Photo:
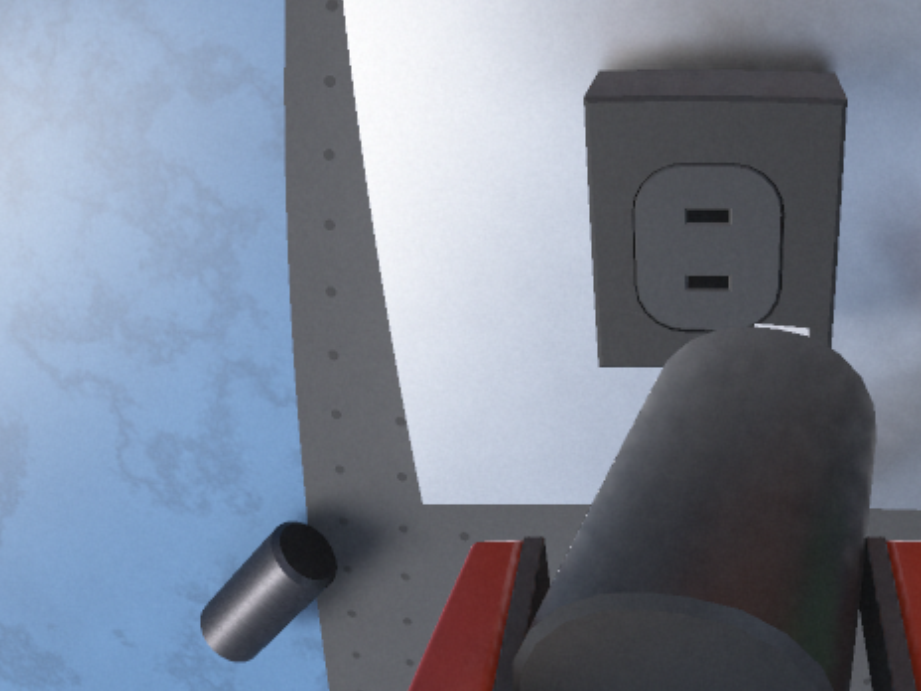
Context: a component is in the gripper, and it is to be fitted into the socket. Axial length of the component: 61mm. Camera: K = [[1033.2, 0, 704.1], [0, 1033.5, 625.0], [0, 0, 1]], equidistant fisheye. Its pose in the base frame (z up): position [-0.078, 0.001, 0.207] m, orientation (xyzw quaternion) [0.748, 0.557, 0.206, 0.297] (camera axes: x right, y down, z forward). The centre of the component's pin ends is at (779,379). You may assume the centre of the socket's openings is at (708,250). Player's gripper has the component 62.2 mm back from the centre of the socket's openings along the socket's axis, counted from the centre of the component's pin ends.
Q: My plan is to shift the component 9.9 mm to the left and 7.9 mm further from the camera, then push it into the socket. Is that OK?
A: No. Tilt the component's rear end 9° to the right and 3° further from the camera, pivoting on its tip. Then make that move, and slide it straight in.
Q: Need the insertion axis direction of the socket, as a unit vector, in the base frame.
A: [0.00, 0.00, -1.00]
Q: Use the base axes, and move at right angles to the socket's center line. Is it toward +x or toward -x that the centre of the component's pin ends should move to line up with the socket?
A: +x
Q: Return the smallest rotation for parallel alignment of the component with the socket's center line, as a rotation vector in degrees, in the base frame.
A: [-8, 6, 0]
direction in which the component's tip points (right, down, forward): [0.18, -0.62, 0.76]
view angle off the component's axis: 26°
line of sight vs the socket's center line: 22°
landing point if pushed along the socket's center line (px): (765,207)
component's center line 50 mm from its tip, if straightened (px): (800,682)
